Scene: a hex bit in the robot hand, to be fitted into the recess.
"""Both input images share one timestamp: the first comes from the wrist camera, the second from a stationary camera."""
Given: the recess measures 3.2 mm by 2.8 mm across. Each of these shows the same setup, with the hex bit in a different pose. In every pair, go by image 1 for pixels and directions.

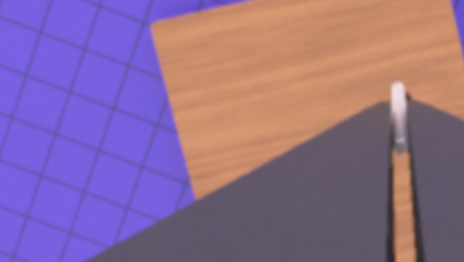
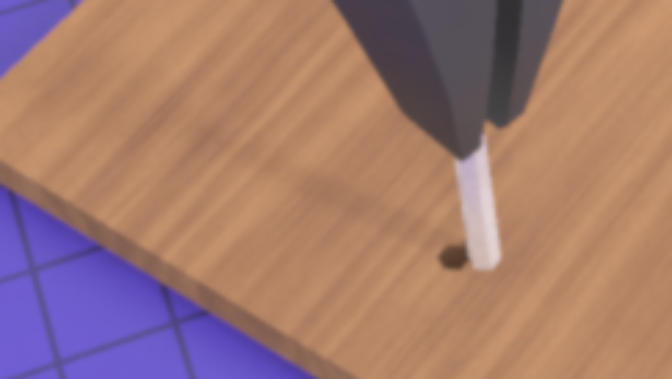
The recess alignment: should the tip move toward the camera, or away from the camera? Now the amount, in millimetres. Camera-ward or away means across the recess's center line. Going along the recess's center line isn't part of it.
2.9 mm away

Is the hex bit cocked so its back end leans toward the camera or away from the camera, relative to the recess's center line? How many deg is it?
0 deg

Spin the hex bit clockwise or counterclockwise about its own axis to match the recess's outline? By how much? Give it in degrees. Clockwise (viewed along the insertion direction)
2 deg counterclockwise

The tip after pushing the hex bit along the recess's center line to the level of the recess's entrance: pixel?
[398, 87]

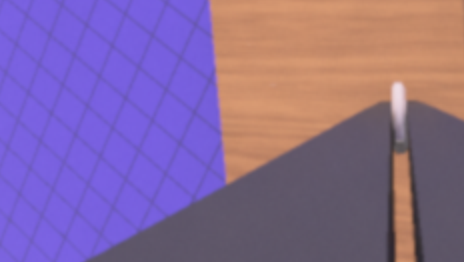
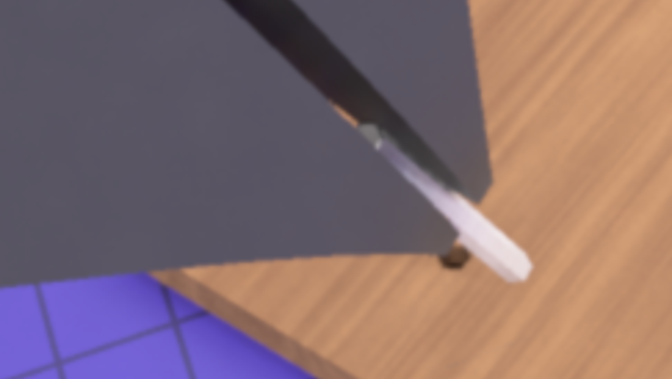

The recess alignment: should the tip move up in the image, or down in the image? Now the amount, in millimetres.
7.2 mm down

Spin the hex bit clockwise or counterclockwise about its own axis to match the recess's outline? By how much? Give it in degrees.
1 deg clockwise

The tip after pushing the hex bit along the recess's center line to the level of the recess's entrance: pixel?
[402, 84]
